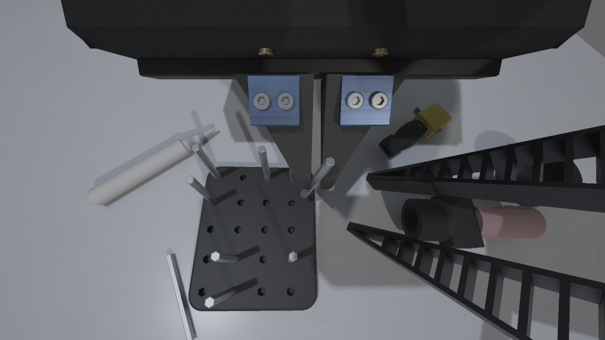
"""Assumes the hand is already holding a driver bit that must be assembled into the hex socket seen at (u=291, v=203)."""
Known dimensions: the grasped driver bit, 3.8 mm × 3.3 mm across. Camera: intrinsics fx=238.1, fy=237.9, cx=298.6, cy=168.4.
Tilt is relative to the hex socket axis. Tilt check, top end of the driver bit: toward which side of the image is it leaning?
Right

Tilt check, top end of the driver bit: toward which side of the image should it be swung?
Left

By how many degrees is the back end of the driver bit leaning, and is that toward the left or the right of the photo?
9°, toward the right.

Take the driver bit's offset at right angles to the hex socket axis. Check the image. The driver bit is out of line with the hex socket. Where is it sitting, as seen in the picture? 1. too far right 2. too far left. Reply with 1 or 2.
1

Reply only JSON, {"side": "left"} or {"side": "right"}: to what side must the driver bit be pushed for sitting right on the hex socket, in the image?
{"side": "left"}
